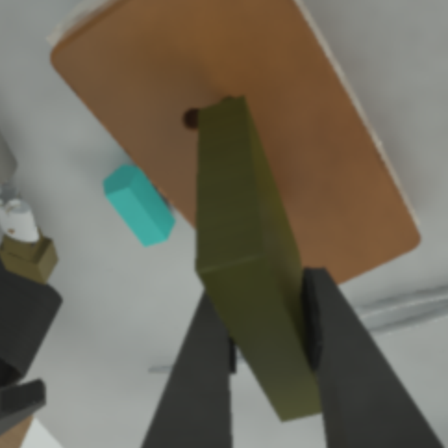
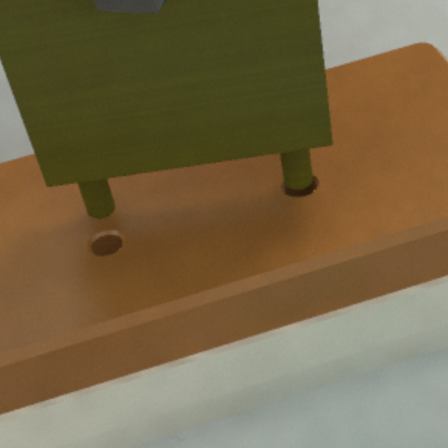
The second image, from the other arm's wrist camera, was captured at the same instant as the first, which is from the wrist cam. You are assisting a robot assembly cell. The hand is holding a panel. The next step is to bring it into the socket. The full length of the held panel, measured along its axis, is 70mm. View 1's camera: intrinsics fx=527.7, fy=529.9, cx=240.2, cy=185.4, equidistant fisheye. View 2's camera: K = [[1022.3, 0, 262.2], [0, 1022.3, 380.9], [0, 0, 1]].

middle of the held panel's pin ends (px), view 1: [251, 163]
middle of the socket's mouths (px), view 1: [234, 170]
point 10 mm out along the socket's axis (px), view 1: [235, 190]
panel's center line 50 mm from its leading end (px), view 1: [266, 286]
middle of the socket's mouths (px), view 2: [203, 213]
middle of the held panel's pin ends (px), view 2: [199, 196]
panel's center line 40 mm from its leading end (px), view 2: [159, 21]
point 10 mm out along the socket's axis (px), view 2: [194, 174]
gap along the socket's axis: 0.1 mm
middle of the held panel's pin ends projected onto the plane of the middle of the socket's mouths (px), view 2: [199, 197]
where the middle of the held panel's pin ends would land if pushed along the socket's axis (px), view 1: [251, 163]

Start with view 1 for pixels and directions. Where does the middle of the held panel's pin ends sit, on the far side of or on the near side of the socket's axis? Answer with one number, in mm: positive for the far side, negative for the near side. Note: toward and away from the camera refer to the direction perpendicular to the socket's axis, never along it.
-2.0

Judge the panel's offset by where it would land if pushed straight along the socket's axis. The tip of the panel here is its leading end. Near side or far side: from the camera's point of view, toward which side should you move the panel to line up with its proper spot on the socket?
Far side

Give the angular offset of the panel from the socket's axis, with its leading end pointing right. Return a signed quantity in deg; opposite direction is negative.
0

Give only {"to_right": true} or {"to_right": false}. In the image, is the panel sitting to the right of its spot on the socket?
{"to_right": true}

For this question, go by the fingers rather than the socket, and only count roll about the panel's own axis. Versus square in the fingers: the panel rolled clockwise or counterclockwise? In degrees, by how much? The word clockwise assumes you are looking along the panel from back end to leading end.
counterclockwise, 18 degrees

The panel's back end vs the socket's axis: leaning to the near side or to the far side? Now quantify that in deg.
0 degrees

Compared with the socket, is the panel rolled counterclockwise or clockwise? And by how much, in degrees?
clockwise, 14 degrees

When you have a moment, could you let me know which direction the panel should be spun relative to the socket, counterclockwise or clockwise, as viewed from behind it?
Counterclockwise
